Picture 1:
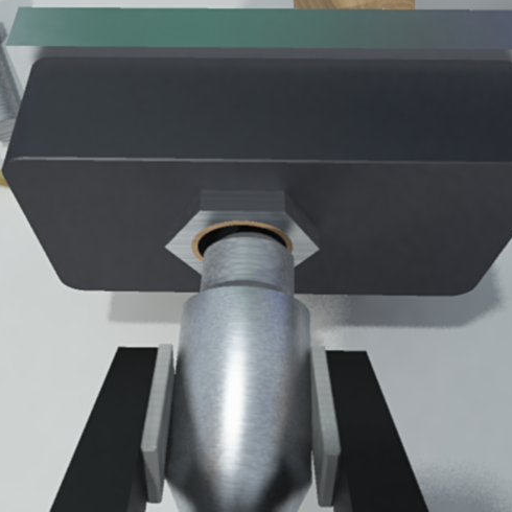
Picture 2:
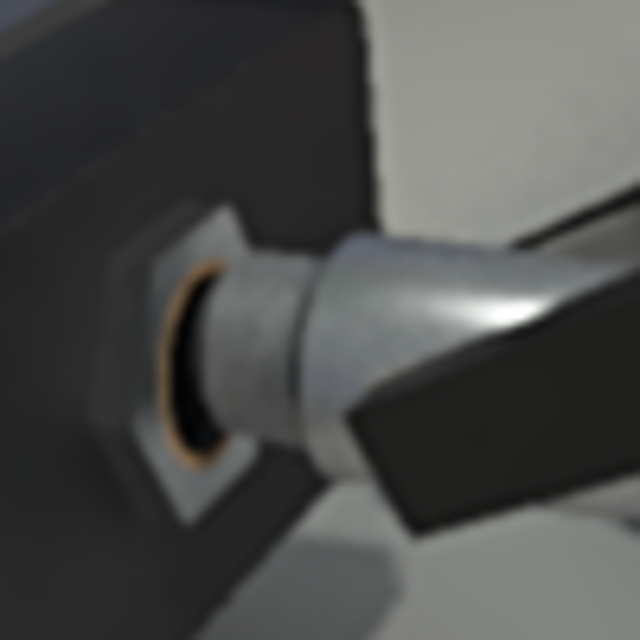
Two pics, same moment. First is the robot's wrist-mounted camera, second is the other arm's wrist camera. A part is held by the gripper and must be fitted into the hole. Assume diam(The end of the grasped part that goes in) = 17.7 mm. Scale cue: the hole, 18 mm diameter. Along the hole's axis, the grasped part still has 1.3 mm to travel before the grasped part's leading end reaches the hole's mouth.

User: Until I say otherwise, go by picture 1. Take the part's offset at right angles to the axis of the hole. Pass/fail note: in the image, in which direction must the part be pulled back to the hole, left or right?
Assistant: Left
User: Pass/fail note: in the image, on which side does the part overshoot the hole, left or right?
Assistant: Right
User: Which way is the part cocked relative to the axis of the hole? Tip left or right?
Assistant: Right
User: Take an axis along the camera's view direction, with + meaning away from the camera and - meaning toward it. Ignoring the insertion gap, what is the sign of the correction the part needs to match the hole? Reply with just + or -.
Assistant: +
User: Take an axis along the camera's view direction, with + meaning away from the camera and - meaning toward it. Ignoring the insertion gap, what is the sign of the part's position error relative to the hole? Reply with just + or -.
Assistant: -
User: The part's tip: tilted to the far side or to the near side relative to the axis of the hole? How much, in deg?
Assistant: 0°
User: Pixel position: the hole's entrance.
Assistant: (242, 248)
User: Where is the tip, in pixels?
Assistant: (249, 248)
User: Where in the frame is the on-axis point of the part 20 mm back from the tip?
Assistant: (244, 345)
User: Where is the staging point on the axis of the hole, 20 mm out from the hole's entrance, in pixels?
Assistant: (240, 343)
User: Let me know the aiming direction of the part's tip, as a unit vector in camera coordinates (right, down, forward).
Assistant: [0.06, -0.84, 0.55]
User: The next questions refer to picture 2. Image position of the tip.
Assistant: (223, 341)
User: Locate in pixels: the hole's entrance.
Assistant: (207, 365)
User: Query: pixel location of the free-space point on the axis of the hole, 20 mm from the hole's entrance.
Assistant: (400, 386)
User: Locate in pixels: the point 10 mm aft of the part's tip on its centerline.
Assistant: (317, 353)
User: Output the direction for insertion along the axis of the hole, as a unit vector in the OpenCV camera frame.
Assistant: [-0.95, -0.13, 0.30]
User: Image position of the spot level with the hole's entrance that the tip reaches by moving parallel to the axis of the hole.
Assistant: (211, 340)
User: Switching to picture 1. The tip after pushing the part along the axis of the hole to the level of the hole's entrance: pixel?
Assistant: (249, 243)
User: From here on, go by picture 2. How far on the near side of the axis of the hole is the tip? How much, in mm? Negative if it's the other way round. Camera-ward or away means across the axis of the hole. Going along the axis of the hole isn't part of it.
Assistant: 0
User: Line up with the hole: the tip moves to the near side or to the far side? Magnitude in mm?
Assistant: 0 mm
